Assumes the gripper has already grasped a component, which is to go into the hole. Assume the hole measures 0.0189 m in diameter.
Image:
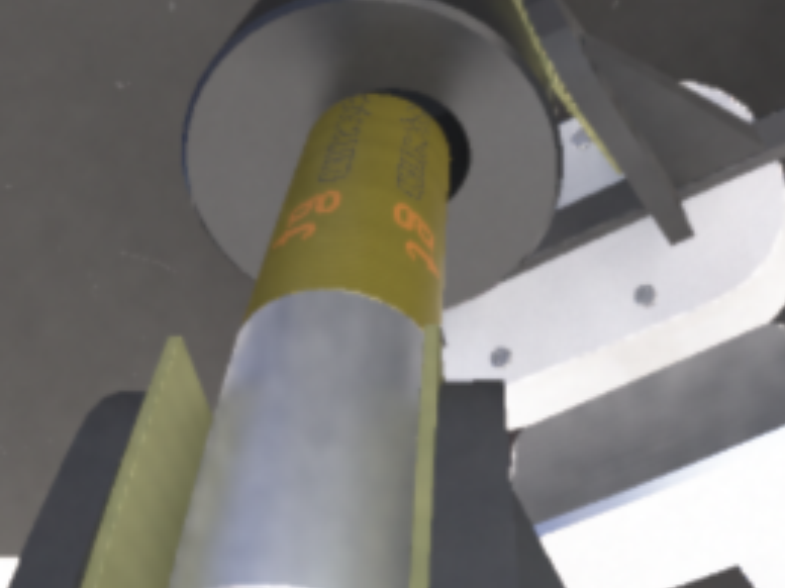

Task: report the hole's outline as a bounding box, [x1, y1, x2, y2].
[320, 88, 470, 218]
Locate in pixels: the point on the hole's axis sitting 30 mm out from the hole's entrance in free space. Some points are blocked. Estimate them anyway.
(371, 309)
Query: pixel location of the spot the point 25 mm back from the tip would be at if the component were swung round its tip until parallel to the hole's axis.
(352, 280)
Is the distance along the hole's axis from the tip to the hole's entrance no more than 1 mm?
yes
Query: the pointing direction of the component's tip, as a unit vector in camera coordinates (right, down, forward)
[-0.01, -0.72, 0.69]
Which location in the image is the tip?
(376, 158)
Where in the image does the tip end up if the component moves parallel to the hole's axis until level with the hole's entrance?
(376, 158)
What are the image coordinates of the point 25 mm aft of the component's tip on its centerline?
(352, 280)
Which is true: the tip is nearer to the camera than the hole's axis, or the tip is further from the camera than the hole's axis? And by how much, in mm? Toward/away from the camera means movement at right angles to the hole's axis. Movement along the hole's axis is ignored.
0.7 mm further
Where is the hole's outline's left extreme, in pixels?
(321, 144)
